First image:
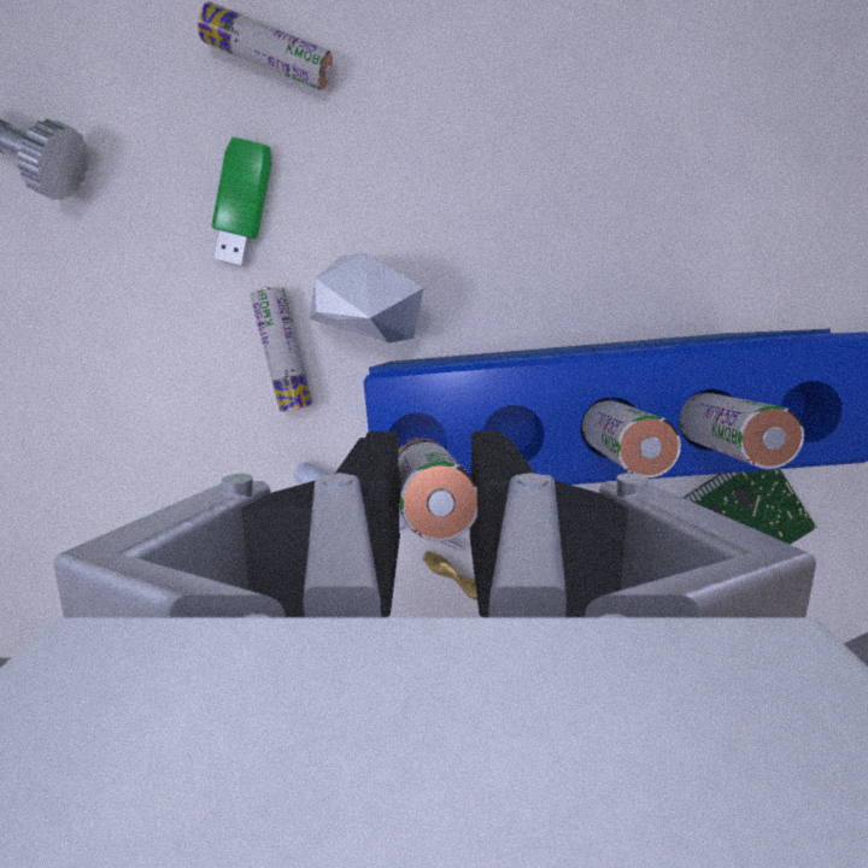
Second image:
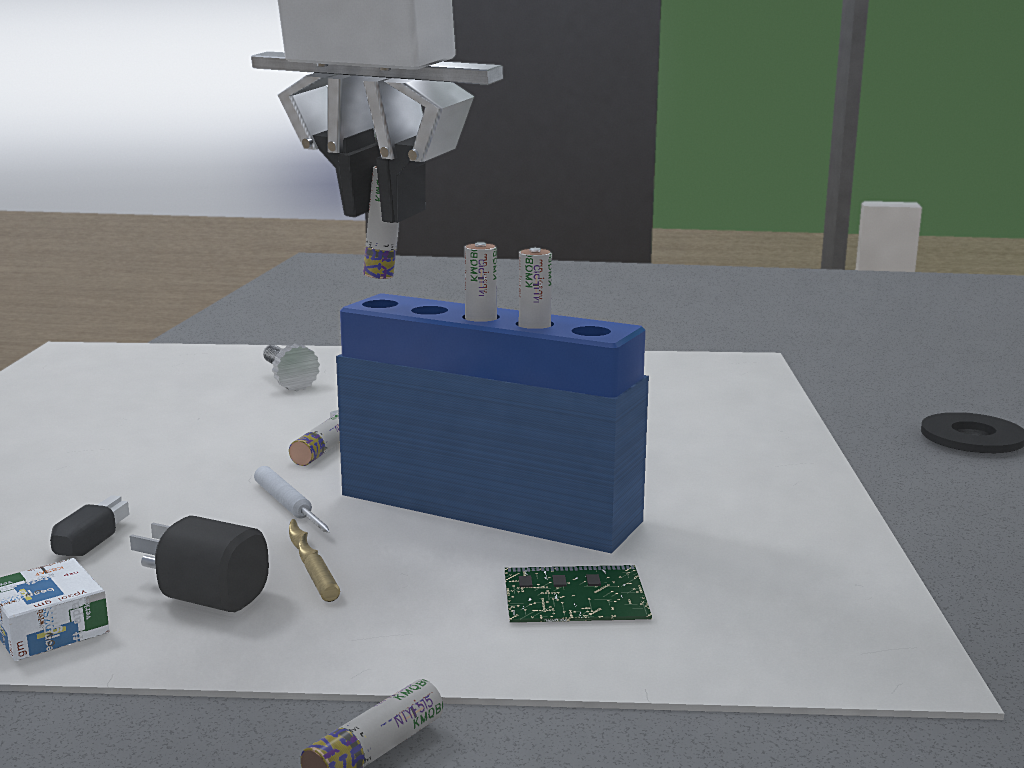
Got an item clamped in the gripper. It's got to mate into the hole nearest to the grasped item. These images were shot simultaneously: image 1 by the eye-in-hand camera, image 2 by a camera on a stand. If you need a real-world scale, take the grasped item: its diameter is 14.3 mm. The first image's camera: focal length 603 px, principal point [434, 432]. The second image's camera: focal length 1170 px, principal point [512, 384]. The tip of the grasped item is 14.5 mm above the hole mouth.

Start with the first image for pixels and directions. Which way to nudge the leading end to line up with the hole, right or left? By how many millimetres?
Left, 1.9 mm
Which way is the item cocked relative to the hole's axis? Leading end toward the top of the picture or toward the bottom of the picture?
Down
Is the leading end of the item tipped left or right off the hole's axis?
Left
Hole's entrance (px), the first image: [417, 442]
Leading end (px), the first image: [421, 464]
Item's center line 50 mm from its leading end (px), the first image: [440, 502]
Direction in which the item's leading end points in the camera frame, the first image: [-0.09, -0.08, 0.99]
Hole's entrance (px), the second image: [380, 303]
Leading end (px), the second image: [378, 275]
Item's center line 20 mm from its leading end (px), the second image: [382, 233]
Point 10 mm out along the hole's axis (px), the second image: [379, 283]
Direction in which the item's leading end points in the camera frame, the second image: [-0.13, 0.94, 0.30]
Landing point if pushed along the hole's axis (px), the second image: [379, 305]
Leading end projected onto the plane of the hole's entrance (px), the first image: [423, 454]
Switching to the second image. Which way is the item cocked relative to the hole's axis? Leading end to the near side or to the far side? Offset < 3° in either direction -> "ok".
ok
